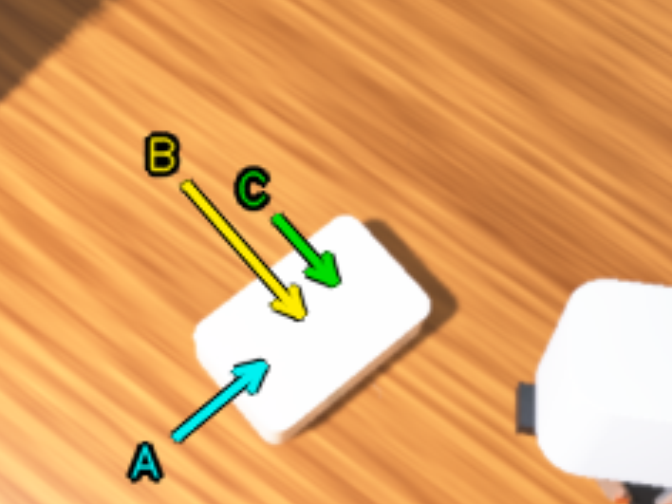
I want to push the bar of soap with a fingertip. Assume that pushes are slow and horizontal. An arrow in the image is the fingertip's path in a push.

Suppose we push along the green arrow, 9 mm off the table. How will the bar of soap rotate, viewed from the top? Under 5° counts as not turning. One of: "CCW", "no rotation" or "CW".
CW
